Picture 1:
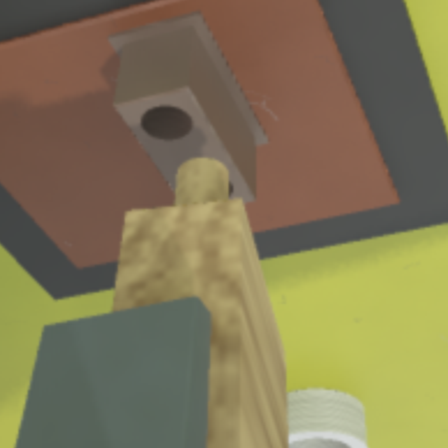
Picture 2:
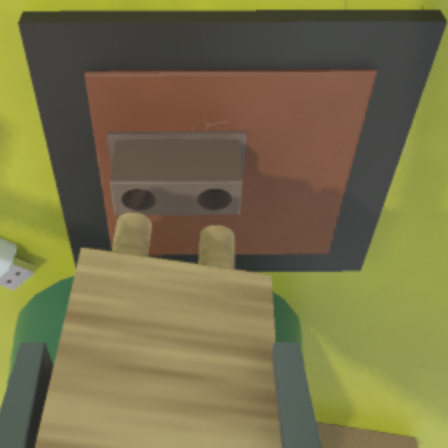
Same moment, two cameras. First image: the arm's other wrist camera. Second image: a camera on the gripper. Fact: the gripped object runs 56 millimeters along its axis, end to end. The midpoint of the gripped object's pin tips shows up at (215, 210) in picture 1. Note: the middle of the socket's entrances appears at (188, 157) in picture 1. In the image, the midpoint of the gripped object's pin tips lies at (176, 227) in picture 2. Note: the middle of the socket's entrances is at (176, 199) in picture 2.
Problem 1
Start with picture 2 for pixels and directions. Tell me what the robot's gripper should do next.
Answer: Swing the gripped object's back end 3° right, pivoting on its leading end. Turn it 10° counterclockwise, as seen from its back end. Move the gripped object 5 mm away from the camera. Then slide it straight in.
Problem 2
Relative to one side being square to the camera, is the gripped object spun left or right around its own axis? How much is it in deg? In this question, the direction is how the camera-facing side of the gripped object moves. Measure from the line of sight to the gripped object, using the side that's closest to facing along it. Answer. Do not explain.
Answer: 6° right
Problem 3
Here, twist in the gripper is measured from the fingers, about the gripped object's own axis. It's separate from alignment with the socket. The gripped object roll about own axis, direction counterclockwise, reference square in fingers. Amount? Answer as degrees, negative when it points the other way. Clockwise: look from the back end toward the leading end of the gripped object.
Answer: -10
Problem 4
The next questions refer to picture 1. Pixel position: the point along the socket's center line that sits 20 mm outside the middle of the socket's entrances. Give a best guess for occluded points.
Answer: (181, 265)
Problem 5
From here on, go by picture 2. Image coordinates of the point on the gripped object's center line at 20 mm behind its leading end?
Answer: (168, 312)
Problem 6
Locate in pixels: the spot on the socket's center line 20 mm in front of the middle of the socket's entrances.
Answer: (175, 274)
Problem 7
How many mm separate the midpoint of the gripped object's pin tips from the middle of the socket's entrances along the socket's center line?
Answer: 12 mm
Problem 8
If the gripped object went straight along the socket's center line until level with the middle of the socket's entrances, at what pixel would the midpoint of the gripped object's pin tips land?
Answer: (176, 186)
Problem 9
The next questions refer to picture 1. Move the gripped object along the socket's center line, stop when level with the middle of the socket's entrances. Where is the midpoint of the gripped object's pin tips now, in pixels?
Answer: (217, 151)
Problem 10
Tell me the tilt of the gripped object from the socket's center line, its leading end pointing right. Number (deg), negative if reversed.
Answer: 0
